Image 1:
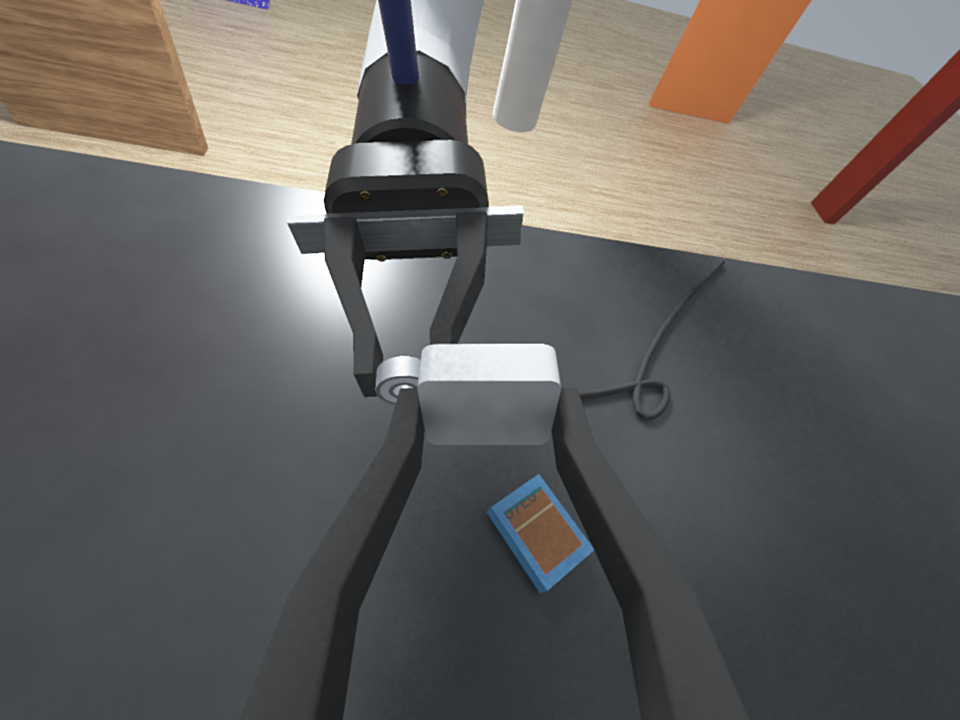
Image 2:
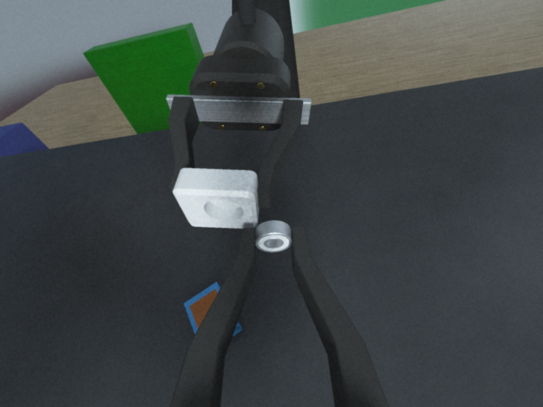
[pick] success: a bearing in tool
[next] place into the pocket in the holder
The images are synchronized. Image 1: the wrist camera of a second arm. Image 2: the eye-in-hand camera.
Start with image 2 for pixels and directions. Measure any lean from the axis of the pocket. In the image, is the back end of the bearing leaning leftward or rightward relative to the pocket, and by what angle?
Rightward, 4.8°

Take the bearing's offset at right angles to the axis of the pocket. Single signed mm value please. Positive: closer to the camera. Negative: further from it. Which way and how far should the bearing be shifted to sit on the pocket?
10.9

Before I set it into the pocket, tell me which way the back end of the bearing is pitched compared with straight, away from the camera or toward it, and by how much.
Toward the camera by 5.6°

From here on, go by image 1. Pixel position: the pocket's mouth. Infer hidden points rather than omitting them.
(477, 371)

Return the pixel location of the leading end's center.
(404, 391)

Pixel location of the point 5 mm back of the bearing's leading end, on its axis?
(404, 379)

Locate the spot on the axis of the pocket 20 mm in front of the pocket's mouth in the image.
(477, 329)

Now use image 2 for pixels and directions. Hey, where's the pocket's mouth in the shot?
(223, 210)

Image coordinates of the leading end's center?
(273, 230)

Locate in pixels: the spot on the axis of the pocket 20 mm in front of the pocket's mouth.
(217, 244)

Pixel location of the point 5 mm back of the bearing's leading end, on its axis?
(273, 238)

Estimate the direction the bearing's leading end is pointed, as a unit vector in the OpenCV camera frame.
[-0.05, -0.77, 0.64]

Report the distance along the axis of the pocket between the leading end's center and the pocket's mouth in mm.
2.8 mm

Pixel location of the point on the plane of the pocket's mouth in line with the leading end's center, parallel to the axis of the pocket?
(273, 226)

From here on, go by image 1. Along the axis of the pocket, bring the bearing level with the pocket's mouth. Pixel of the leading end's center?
(403, 397)

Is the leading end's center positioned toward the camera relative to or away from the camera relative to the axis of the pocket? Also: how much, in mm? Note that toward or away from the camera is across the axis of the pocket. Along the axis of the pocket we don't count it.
17.8 mm away
